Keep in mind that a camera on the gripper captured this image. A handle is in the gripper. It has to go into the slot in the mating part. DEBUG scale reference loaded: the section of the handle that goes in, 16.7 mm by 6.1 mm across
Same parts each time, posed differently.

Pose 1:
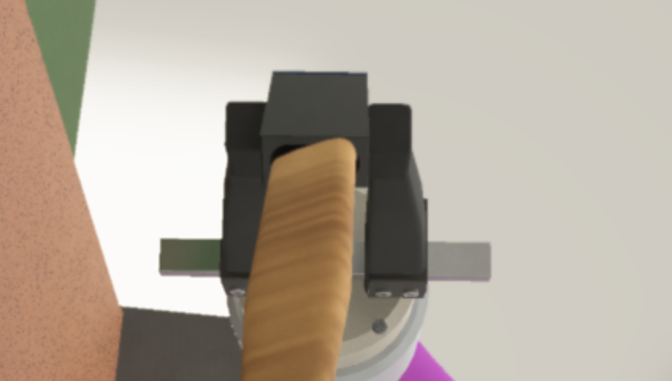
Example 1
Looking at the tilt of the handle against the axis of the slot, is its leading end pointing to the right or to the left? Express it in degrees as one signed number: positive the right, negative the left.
+1
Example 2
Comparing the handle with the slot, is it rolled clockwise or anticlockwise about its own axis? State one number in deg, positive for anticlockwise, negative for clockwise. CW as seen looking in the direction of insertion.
+21
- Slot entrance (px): x=314, y=162
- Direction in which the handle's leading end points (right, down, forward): [0.00, -0.57, 0.82]
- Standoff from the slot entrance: 8 mm

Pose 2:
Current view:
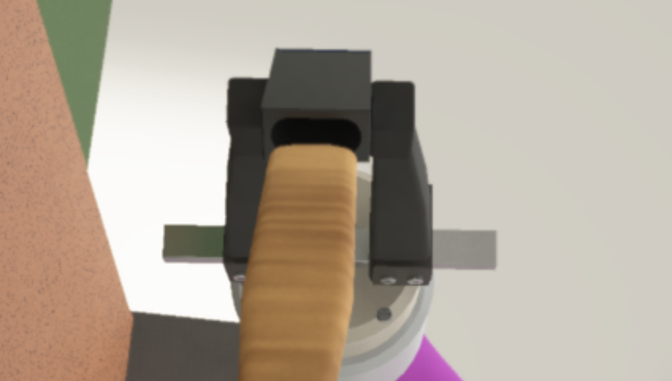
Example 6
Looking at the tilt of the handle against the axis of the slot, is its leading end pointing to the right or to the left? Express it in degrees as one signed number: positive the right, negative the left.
0
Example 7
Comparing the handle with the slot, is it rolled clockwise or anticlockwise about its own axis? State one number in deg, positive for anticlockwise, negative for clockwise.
0
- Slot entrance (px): x=316, y=136
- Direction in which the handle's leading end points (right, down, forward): [0.00, -0.57, 0.82]
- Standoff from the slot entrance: 9 mm
